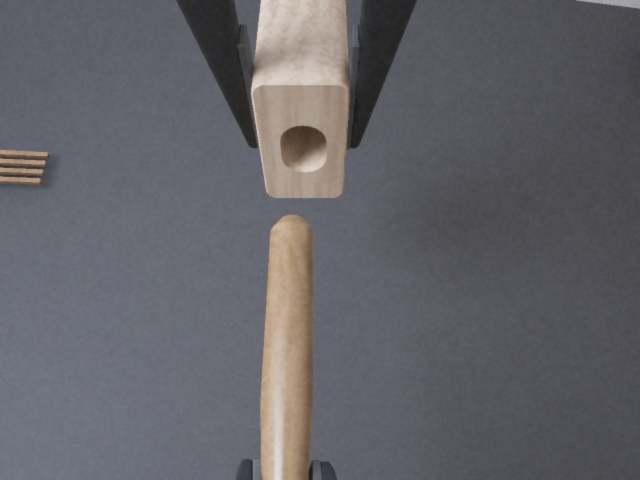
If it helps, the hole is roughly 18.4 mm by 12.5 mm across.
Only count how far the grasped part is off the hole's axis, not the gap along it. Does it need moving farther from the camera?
Yes.
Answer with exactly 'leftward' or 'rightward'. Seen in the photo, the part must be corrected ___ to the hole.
rightward
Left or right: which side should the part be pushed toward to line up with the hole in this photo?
right
